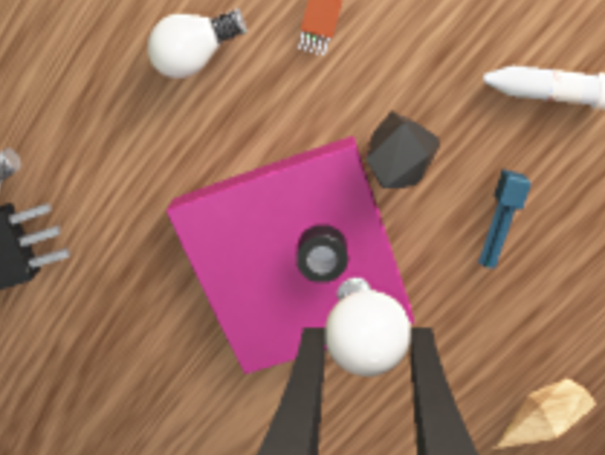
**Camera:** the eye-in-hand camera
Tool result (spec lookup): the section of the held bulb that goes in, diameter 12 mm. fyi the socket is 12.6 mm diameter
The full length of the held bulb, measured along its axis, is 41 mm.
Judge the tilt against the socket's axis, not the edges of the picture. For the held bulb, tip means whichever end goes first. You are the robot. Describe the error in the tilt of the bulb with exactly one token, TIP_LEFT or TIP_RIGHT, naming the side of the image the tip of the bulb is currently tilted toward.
TIP_LEFT
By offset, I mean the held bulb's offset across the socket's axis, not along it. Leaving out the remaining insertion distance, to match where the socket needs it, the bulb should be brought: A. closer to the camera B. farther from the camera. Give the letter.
B
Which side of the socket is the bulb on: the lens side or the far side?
the lens side
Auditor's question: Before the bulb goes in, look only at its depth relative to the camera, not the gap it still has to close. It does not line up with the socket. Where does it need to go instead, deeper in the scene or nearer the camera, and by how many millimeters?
Deeper in the scene, 13 mm
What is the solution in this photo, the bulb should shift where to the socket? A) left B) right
A
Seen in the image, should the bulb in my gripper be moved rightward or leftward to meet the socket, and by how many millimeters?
Leftward, 11 mm
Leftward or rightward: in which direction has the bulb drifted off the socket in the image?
Rightward
